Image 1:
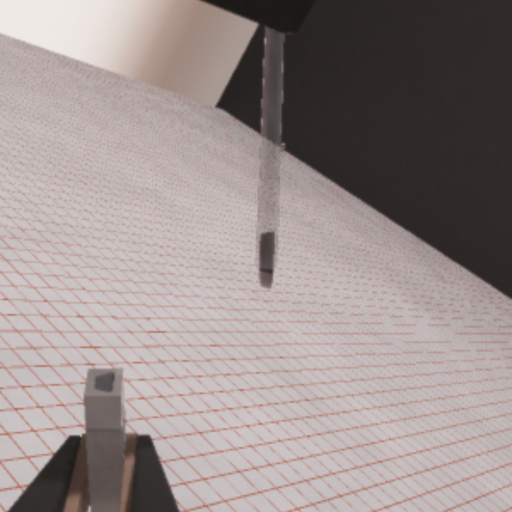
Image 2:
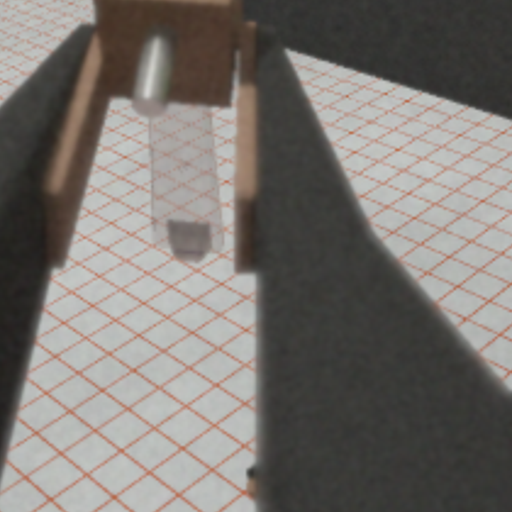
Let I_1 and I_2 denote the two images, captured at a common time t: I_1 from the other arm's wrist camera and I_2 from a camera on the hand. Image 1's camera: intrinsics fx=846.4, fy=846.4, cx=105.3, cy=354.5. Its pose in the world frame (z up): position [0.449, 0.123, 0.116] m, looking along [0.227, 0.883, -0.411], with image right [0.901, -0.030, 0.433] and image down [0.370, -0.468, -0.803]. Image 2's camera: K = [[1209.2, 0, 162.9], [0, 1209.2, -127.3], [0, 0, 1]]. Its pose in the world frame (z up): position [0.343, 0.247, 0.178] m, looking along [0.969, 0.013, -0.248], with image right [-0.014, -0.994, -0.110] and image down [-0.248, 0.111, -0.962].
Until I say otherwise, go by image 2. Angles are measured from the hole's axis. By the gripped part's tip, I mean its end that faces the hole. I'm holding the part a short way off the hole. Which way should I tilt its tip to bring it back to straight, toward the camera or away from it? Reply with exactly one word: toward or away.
toward
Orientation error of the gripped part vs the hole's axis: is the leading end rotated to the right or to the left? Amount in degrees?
left, 6 degrees
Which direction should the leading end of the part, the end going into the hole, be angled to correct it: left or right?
right
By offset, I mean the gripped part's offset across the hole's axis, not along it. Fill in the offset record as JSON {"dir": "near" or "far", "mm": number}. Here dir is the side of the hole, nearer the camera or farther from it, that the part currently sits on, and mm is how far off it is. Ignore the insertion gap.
{"dir": "far", "mm": 28.7}
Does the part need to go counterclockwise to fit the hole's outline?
Yes
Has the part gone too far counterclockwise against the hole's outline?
No
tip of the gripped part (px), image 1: (265, 282)
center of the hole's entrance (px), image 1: (104, 381)
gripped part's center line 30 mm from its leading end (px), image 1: (272, 100)
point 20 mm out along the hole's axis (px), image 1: (98, 262)
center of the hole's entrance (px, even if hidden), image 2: (295, 474)
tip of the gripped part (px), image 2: (189, 256)
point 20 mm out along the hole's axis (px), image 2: (282, 411)
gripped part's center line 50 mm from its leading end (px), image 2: (175, 44)
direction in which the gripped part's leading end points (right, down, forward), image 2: [0.05, 0.72, 0.69]
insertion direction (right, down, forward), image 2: [0.15, 0.73, 0.67]
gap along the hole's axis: 11.5 mm
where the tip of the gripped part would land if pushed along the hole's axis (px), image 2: (200, 295)
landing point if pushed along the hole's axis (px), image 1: (263, 346)
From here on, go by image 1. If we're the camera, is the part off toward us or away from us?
away from us
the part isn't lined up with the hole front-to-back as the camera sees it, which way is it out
back, away from the camera
